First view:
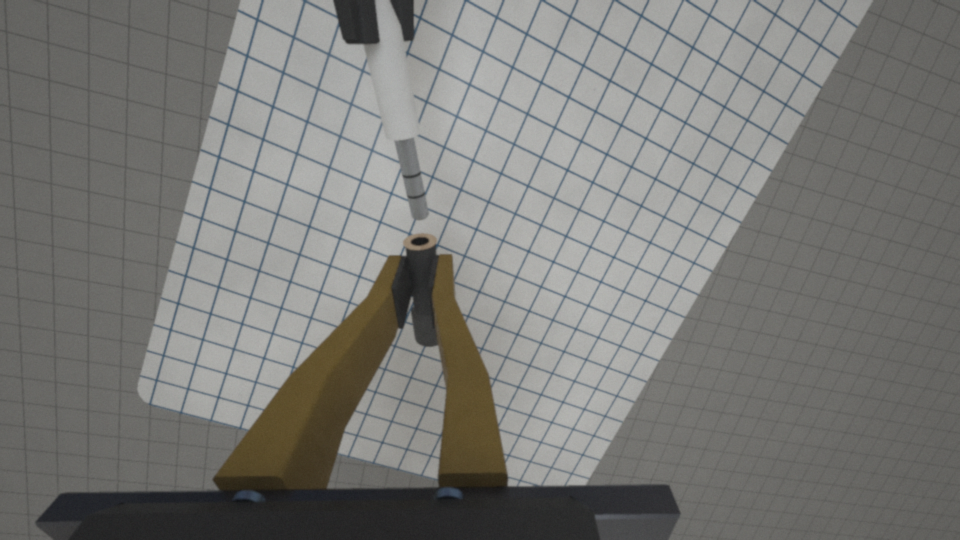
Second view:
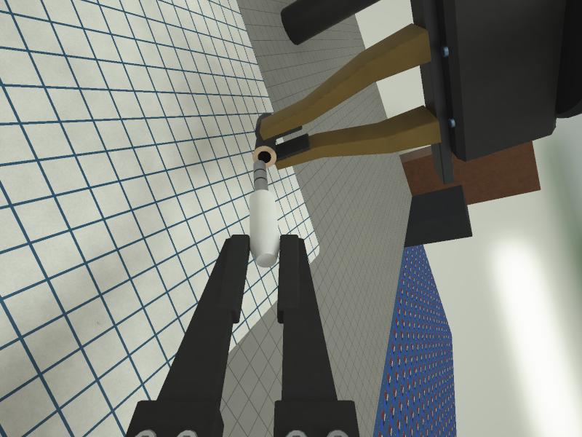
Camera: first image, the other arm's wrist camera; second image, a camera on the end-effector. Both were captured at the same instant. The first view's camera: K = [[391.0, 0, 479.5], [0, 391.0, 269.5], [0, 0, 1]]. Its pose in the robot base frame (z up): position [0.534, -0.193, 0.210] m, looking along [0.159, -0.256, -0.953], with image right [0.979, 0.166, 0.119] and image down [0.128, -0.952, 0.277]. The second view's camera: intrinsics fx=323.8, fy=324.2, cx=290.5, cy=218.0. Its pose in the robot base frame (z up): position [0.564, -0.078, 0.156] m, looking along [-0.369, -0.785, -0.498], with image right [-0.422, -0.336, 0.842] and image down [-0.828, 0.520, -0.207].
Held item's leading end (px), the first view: [420, 217]
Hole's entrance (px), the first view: [420, 241]
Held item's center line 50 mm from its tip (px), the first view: [388, 63]
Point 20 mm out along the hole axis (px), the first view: [413, 190]
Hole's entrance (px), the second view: [264, 157]
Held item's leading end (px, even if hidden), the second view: [259, 164]
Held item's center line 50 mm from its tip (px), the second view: [264, 230]
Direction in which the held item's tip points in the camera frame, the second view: [-0.11, -0.64, 0.76]
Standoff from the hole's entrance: 8.9 mm
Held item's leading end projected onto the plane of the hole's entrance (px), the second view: [260, 156]
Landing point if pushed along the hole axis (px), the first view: [423, 238]
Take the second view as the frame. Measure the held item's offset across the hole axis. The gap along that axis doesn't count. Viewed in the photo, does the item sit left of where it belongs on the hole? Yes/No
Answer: Yes
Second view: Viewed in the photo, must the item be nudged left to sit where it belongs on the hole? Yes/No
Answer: No
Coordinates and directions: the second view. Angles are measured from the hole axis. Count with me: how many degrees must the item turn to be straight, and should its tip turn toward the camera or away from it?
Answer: 2 degrees, away from the camera.
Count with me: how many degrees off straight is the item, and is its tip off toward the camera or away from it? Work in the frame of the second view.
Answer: 2 degrees, toward the camera.
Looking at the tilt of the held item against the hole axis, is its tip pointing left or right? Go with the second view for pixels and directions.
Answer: Left
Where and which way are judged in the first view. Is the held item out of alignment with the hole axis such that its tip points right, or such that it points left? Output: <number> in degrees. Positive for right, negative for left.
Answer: 5
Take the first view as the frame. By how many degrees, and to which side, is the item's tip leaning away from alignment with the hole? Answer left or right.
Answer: 5 degrees, right
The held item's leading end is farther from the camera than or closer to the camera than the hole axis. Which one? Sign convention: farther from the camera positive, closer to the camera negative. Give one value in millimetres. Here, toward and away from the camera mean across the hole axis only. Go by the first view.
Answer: 1.6
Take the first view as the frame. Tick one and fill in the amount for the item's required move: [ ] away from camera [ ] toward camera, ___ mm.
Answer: Toward camera, 1.6 mm
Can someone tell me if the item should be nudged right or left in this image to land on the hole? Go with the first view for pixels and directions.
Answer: It should be nudged left.
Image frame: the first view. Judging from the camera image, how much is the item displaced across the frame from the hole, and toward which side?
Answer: 1.3 mm toward the right
